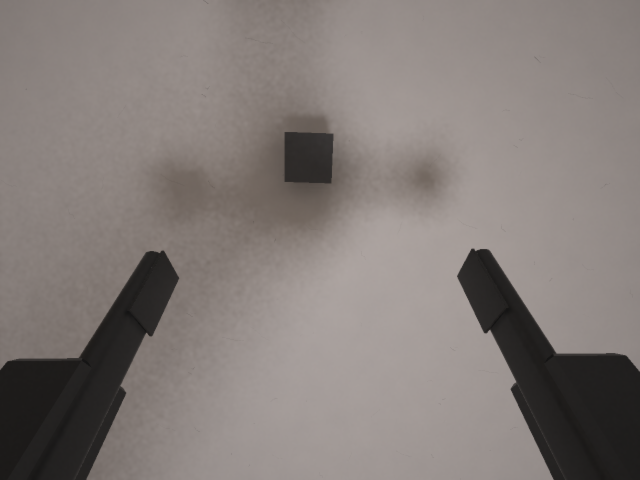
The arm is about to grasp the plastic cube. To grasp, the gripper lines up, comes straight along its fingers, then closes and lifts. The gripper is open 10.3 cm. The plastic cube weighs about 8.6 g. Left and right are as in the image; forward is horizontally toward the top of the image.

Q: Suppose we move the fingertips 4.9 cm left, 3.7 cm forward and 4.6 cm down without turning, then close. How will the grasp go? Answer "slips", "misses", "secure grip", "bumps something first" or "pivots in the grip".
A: bumps something first
